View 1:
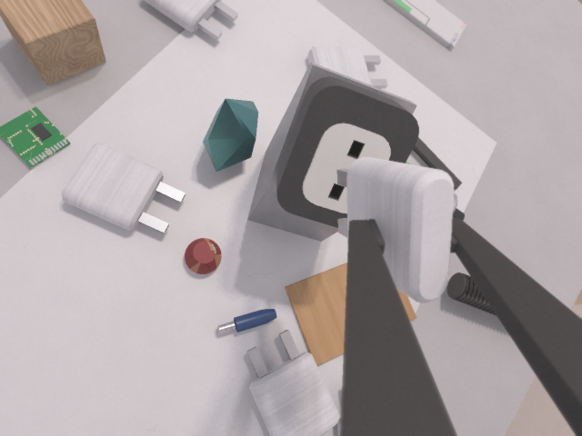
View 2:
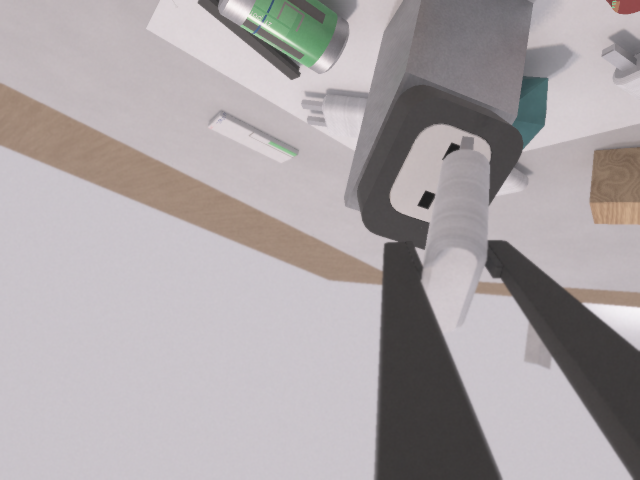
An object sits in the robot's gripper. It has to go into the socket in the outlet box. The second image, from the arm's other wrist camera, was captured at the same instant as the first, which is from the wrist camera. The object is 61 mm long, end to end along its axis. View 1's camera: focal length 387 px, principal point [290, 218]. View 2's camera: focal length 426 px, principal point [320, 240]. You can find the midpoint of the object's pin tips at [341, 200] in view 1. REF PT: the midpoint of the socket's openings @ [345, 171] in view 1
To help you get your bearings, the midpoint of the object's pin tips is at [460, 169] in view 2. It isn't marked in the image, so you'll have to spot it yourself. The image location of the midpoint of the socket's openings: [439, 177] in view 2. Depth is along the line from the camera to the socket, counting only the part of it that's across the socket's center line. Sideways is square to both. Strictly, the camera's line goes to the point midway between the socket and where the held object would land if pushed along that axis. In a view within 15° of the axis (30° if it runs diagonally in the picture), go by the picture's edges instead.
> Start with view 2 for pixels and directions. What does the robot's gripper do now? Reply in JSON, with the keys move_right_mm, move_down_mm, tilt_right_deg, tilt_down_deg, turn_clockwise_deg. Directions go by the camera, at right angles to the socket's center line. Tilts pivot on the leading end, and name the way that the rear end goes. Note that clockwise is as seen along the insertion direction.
{"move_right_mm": -3.4, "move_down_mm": 8.7, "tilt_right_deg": 18, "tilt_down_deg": -13, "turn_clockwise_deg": 20}
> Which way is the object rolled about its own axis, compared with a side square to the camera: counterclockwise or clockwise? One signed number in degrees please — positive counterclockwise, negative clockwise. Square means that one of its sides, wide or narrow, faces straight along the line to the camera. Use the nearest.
-6
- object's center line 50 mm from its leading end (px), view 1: [412, 231]
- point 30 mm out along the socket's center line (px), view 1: [358, 200]
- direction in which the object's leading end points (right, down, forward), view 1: [-0.34, -0.24, 0.91]
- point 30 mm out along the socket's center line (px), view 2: [461, 211]
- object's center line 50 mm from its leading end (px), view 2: [449, 265]
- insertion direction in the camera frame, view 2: [-0.02, -0.52, 0.85]
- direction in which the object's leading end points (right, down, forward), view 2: [0.29, -0.69, 0.67]
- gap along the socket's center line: 12.5 mm
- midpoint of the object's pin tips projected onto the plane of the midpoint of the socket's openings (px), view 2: [451, 157]
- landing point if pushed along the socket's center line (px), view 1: [337, 189]
